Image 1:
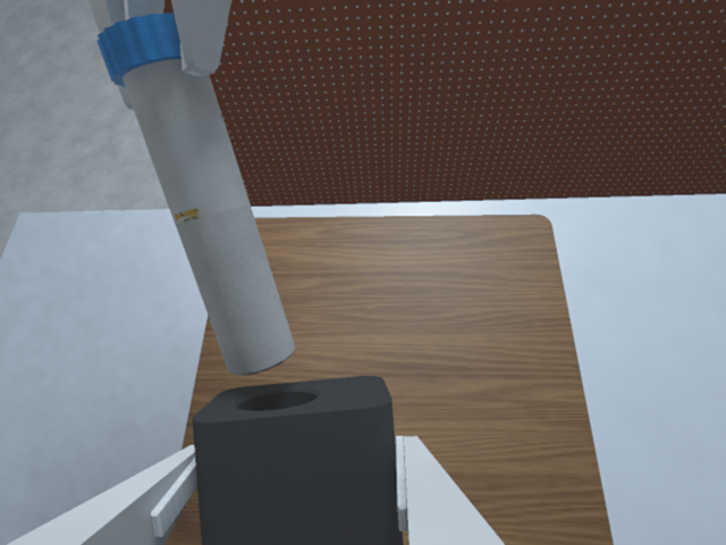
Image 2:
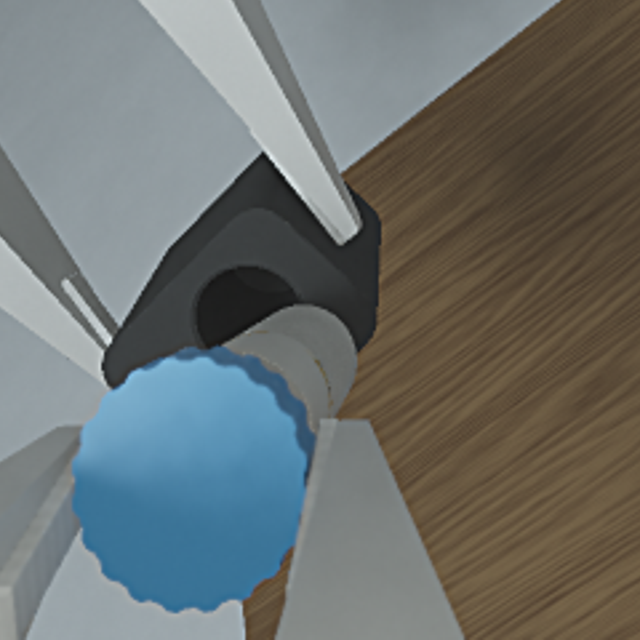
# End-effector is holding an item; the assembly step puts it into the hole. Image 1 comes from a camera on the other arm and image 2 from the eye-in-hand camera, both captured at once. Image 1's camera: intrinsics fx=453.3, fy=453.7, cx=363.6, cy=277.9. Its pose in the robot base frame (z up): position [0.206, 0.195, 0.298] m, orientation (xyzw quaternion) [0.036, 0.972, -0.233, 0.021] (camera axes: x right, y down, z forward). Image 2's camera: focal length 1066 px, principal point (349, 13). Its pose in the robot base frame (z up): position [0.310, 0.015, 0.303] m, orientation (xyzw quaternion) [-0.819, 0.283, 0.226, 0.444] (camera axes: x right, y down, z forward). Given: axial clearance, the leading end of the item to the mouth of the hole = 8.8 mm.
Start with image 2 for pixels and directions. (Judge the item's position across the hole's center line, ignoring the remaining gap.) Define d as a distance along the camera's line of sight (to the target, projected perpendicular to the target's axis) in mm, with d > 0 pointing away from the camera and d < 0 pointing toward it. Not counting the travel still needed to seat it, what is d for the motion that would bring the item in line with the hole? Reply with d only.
-0.7
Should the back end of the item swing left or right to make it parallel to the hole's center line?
Right
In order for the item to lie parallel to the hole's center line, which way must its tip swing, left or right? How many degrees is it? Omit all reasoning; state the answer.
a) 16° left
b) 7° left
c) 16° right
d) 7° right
b
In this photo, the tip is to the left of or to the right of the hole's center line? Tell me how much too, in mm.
Right, 11.7 mm
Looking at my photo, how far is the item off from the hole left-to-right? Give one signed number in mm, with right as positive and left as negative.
+11.7 mm
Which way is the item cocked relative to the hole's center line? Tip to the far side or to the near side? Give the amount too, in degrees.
Far side, 16°
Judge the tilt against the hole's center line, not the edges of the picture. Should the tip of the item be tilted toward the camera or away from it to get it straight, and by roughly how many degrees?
Toward the camera, 16°
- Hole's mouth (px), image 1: (277, 398)
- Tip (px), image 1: (262, 359)
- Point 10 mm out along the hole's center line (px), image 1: (274, 360)
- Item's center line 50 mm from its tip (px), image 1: (204, 187)
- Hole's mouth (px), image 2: (248, 320)
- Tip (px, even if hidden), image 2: (303, 360)
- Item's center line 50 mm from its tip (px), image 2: (254, 412)
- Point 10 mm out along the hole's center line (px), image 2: (240, 343)
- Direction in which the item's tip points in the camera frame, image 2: [0.09, 0.18, 0.98]
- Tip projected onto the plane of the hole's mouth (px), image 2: (307, 339)
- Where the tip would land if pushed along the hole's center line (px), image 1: (265, 390)
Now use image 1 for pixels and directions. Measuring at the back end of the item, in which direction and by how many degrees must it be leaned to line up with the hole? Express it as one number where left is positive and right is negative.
-13°
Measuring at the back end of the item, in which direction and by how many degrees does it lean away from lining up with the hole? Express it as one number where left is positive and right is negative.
+13°
